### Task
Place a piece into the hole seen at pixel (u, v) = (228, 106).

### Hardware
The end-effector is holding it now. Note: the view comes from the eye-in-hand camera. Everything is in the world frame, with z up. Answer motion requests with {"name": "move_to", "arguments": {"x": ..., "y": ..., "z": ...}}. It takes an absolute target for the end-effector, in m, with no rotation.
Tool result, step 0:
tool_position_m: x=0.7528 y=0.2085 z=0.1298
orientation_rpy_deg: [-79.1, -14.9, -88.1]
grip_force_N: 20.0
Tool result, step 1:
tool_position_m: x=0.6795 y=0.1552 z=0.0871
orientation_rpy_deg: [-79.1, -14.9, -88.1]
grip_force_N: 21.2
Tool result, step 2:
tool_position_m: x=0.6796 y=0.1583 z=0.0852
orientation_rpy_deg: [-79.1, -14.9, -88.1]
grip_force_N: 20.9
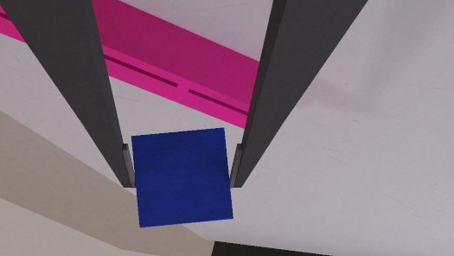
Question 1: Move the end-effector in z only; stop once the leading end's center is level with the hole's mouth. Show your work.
Now at x=0.6796 y=0.1583 z=0.0852
Move by x=0.0000 y=0.0000 z=-0.0315
x: 0.6796 + 0.0000 = 0.6796
y: 0.1583 + 0.0000 = 0.1583
z: 0.0852 - 0.0315 = 0.0537
=> {"name": "move_to", "arguments": {"x": 0.6796, "y": 0.1583, "z": 0.0537}}
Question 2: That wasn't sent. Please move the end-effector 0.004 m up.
{"name": "move_to", "arguments": {"x": 0.6796, "y": 0.1583, "z": 0.0892}}
